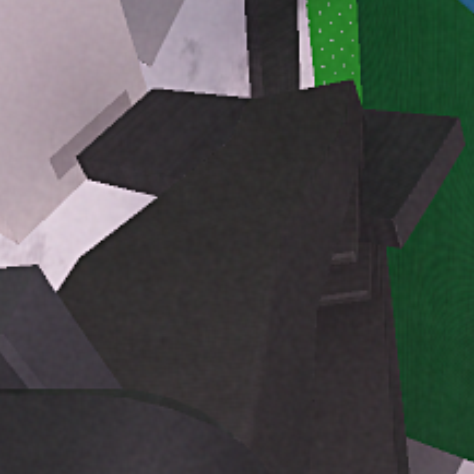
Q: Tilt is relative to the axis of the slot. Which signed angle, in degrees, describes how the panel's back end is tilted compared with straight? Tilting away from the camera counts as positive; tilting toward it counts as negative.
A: -8°
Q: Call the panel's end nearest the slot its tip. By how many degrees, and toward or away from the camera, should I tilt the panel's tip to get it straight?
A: 8 degrees, toward the camera.
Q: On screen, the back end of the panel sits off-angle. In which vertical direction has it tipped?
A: Up
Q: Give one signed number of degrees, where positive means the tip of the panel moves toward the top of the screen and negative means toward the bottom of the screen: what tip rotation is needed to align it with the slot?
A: 7
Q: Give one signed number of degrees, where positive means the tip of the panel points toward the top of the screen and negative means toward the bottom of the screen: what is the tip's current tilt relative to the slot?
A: -7
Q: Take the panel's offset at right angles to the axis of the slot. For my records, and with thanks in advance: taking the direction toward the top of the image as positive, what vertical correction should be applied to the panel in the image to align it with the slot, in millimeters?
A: -3 mm
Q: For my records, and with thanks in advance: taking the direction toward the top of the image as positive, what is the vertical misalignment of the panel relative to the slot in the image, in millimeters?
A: +3 mm
